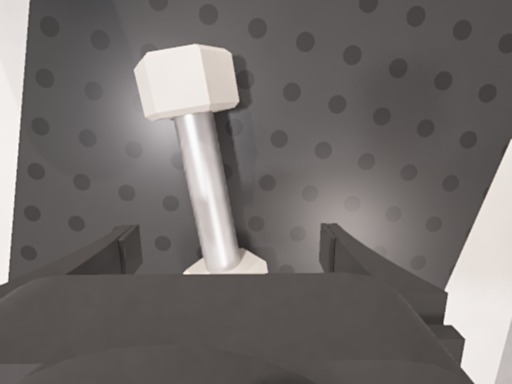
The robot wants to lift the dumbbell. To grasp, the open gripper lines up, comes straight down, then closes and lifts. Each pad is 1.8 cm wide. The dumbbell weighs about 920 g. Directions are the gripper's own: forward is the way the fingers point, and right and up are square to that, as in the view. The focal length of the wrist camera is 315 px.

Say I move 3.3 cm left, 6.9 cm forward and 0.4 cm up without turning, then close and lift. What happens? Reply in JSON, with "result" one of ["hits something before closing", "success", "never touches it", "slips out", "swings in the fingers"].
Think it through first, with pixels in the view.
Open fingertips: (126, 195) and (246, 194)
Their height above the table: 2.4 cm
Way in: clear.
The fingers overlap it by 1.3 cm from their tips.
Width at the pads: 2.4 cm
Once gripped, the pads press on it head-on.
Weight: about 920 g
Center of mass: (209, 193), 0.1 cm horizontally from the middle of where it's gripped
The pads can hold that.
Answer: {"result": "success"}
